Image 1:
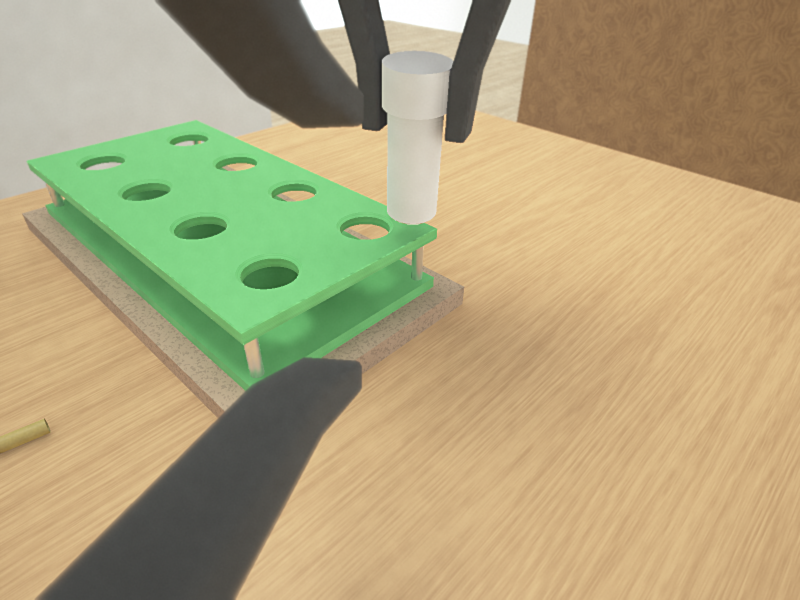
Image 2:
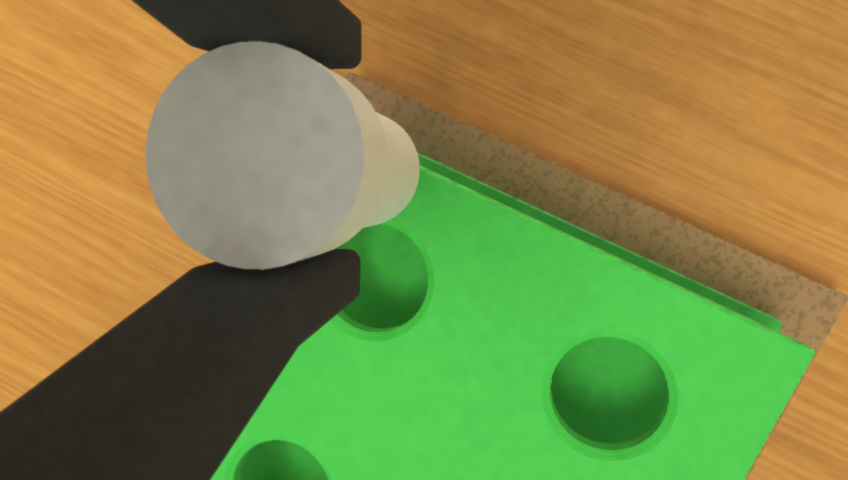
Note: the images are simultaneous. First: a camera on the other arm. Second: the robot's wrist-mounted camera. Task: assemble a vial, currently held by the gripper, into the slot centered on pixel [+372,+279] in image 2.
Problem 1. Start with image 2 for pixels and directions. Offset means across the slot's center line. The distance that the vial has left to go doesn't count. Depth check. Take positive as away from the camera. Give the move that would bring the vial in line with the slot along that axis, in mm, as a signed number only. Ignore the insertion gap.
+7.5
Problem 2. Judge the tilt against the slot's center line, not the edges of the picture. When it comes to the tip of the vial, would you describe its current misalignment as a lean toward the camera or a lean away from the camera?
Away
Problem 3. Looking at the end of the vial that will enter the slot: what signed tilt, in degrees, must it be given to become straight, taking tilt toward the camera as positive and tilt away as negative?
5°
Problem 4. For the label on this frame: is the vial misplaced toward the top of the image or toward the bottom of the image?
Top
